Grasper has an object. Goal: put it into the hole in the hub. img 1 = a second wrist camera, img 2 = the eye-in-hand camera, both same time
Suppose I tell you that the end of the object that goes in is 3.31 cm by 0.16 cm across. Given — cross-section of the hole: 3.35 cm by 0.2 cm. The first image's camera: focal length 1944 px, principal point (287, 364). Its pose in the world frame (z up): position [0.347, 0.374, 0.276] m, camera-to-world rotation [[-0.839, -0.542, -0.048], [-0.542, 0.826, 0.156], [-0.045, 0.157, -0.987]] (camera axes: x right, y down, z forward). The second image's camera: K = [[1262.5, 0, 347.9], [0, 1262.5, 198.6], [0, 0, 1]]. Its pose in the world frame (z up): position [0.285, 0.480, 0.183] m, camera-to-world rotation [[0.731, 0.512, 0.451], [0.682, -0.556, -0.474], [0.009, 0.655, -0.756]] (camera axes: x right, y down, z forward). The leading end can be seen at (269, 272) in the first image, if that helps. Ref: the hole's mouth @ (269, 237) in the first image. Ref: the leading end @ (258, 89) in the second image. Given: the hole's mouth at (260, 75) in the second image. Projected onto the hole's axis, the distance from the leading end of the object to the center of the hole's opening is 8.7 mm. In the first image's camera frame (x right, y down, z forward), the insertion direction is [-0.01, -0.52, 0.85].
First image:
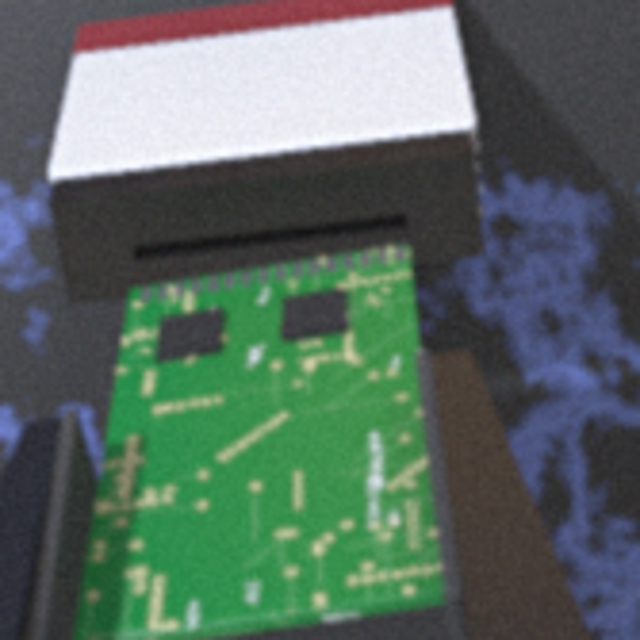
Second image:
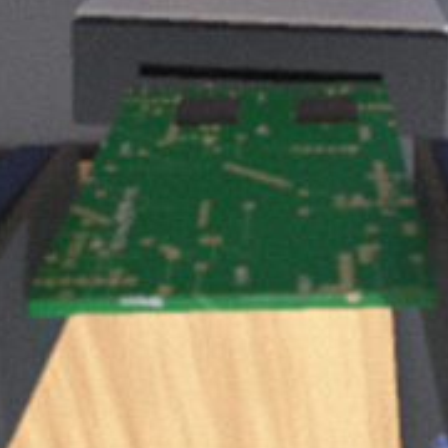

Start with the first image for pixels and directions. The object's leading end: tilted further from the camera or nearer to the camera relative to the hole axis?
further

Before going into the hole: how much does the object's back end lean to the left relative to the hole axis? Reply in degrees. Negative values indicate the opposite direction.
1

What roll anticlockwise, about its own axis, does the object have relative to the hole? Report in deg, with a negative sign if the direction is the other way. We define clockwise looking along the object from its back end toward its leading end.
3

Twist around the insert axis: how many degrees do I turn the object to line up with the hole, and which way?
3°, clockwise
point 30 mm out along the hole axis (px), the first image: (269, 367)
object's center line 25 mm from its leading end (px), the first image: (266, 380)
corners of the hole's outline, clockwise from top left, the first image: (132, 246), (406, 214), (408, 228), (135, 261)
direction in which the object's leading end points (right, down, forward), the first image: [0.01, -0.50, 0.87]
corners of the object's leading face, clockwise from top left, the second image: (130, 85), (384, 81), (384, 93), (131, 97)
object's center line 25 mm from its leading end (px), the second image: (251, 147)
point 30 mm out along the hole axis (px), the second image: (251, 132)
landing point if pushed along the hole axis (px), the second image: (260, 74)
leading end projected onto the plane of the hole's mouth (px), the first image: (269, 237)
